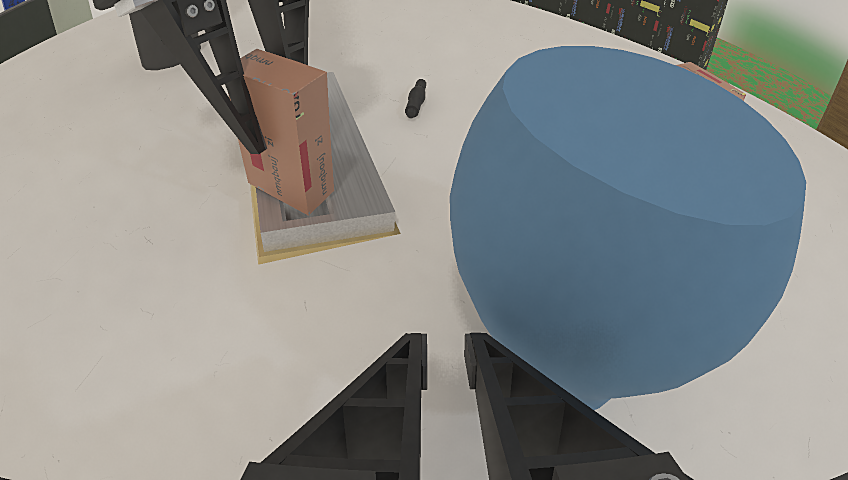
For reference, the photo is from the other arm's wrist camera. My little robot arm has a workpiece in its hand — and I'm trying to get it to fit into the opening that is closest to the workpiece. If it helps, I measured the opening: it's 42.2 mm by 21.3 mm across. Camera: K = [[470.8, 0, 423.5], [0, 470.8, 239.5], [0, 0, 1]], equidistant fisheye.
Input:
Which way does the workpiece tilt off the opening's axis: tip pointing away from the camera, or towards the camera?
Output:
away
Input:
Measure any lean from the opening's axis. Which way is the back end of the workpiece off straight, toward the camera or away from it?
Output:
Toward the camera, by 6.3°.
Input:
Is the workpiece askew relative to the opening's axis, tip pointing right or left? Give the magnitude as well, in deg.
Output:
2.7° right
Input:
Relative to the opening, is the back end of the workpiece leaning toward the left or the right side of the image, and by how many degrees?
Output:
Toward the left side, 2.7 degrees
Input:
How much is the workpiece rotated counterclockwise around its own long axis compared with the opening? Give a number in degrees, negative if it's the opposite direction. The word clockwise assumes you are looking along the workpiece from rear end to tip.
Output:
+41.4
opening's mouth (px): (302, 188)
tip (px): (290, 187)
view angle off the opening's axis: 52.6°
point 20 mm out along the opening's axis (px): (299, 155)
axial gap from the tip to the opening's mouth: 2.5 mm
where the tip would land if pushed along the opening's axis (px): (290, 190)
